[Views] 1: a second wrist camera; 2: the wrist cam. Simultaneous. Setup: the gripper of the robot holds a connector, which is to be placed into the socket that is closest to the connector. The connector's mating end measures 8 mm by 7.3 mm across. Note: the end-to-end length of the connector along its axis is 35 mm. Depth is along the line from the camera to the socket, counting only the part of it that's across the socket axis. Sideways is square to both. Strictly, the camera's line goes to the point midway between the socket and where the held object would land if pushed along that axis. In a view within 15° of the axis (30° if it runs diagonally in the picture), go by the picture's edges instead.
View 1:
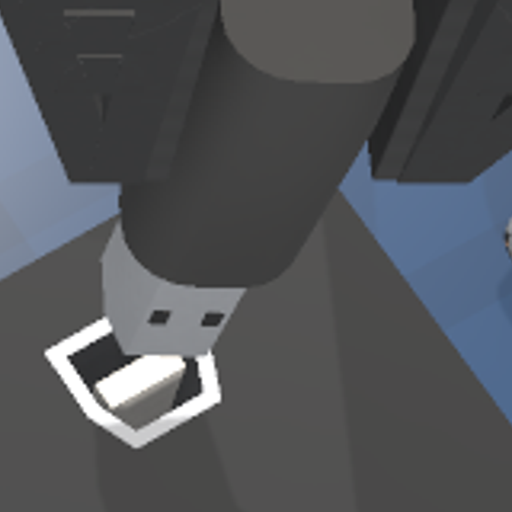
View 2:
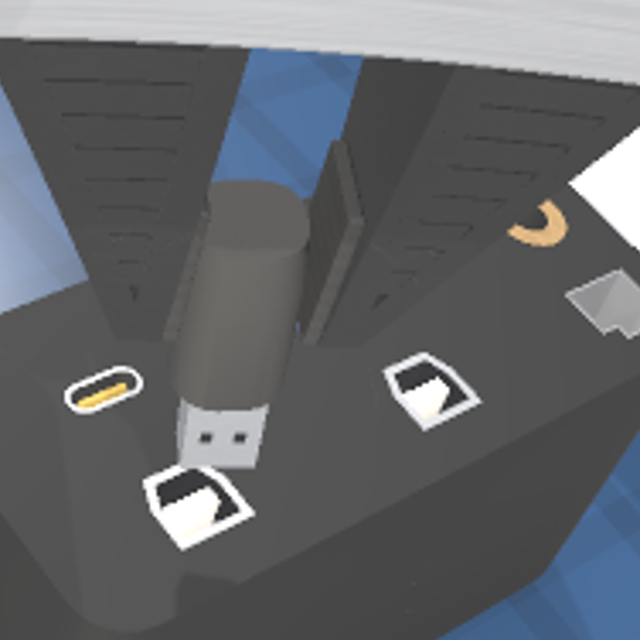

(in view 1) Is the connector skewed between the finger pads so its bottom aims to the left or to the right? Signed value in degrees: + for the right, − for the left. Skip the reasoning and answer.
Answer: -4
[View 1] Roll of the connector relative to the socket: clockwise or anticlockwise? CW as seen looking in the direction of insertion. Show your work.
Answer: Across its bottom, its midline runs from (103, 307) to (218, 311)
Matched to the socket, that would run from (112, 334) to (208, 285)
So it's rolled about 30° clockwise
=> Clockwise
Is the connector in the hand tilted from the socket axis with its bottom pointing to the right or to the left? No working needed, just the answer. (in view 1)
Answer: Left
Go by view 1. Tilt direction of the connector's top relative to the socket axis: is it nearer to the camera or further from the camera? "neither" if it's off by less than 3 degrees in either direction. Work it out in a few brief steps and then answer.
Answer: If it were straight, the connector would be seen about 25° from end-on
It's seen about 31° from end-on
Its top leans 31 - 25 = 6° further from the camera, so its bottom points nearer to the camera
=> Further
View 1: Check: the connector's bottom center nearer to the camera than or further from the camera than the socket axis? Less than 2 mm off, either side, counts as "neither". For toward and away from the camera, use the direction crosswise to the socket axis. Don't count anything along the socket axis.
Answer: neither
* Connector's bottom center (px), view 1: (161, 309)
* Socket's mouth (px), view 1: (141, 370)
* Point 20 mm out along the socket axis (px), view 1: (178, 250)
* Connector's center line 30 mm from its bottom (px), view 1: (292, 55)
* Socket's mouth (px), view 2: (193, 500)
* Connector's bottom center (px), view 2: (213, 440)
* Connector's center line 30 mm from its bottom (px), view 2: (244, 252)
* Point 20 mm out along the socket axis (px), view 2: (232, 384)
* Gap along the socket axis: 10.8 mm
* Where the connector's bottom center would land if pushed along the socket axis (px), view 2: (193, 499)
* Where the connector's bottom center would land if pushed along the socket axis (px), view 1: (142, 371)
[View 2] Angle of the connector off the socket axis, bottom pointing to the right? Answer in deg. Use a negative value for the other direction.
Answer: 5
